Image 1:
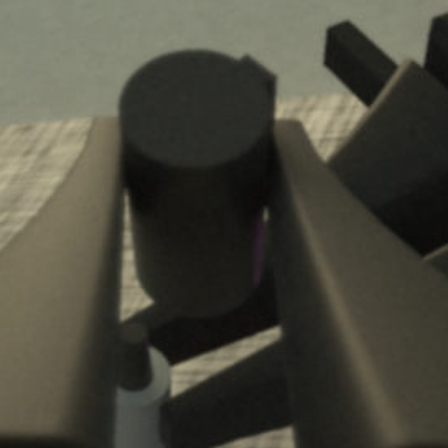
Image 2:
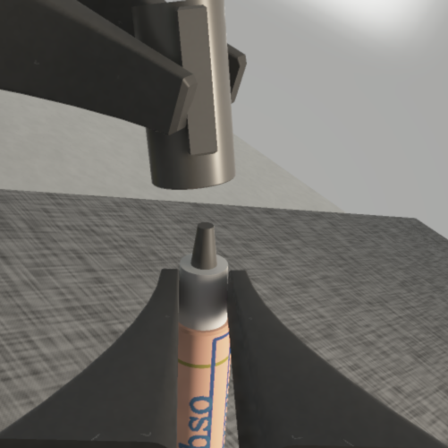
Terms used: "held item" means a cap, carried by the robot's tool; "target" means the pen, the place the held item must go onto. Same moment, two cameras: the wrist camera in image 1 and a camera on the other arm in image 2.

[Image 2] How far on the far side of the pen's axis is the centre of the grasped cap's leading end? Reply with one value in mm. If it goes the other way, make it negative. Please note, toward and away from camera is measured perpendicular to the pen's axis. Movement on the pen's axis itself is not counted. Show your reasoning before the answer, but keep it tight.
Image 2: leading end at [193, 179], pen at [205, 225]
Image 1: leading end at [198, 262], pen at [133, 332]
Let g be the gap along the axis, d the offset away from image 2's camera, and s the offset to the right in image 2
s ≈ -2.9 mm
In image 2 it looks 9.2 mm out along the axis: 0.91 g + 0.42 d = 9.2
In image 1 it looks 8.5 mm across the axis (right is positive): -0.9 d - 0.44 s = 8.5
Solving: g = 13.8 mm, d = -8.0 mm
=> -8.0
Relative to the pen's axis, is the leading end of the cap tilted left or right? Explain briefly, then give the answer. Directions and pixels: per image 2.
Leading end at [193, 179]
30 mm back along its center line: [179, 19]
If it were straight, that would be at [199, 20]
The difference has a component of 20.5 px left
At about 5.51 px/mm, that's 20.5 / 5.51 = 3.7 mm
Its tail end leans asin(3.7 / 30) = 7° that way, so its leading end points right
=> Right
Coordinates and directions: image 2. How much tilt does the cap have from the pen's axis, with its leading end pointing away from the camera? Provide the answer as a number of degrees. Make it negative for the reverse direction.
-8
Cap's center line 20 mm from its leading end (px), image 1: [195, 173]
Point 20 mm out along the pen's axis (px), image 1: [134, 235]
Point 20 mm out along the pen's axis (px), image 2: [209, 137]
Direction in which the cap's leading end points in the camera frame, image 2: [0.10, 0.93, 0.36]
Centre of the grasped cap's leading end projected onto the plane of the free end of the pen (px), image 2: [191, 241]
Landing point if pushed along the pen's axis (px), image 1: [194, 328]
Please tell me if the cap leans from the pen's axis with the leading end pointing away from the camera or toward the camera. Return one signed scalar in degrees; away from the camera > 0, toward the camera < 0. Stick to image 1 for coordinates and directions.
+10
